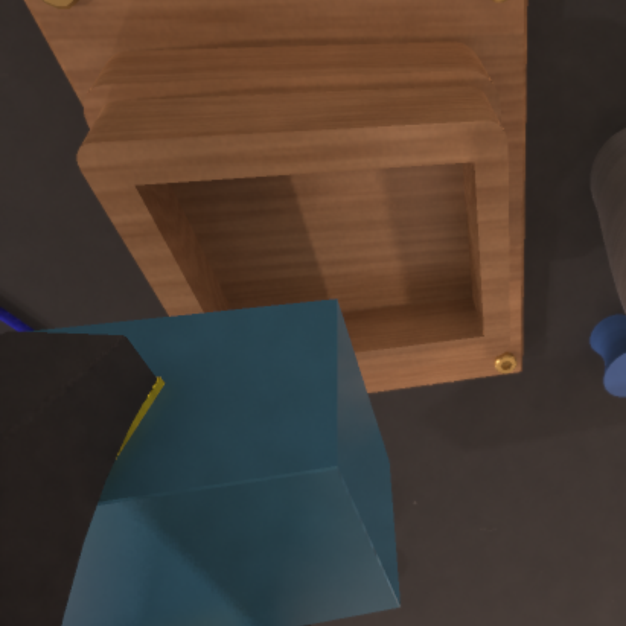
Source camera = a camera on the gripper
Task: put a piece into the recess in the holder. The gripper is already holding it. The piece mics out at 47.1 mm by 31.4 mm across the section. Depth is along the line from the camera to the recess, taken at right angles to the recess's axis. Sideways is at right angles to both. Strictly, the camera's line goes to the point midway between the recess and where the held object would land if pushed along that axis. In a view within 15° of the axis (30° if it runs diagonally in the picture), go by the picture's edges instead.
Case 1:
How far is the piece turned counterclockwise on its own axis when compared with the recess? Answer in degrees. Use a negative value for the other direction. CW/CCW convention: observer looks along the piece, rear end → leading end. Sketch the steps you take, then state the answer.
Across its leading end, its midline runs from [13, 438] to [367, 392]
Matched to the recess, that would run from [11, 436] to [367, 393]
So it's rolled about 1° counterclockwise
Answer: 1
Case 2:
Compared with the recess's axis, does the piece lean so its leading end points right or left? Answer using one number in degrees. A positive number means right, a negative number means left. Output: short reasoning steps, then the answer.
Leading end at [198, 414]
20 mm back along its center line: [174, 529]
If it were straight, that would be at [180, 529]
The difference has a component of 5.9 px left
At about 9.88 px/mm, that's 5.9 / 9.88 = 0.6 mm
Its rear end leans asin(0.6 / 20) = 2° that way, so its leading end points right
Answer: 2
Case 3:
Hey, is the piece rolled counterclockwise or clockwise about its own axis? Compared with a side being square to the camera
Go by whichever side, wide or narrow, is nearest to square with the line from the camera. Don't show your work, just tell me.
Counterclockwise
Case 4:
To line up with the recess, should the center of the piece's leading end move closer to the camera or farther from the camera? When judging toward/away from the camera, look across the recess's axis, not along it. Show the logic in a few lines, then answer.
Leading end at [198, 414], recess at [342, 275]
Gap along the axis ≈ 27.0 mm
Pushed straight in, it lands at [216, 304]
Its miss has a component of 53.8 px farther from the camera
Scale that way ≈ 5.15 px/mm
Offset = 53.8 / 5.15 = 10.4 mm
Answer: Closer
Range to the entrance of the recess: 10.6 cm
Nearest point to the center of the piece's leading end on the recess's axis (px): [350, 377]
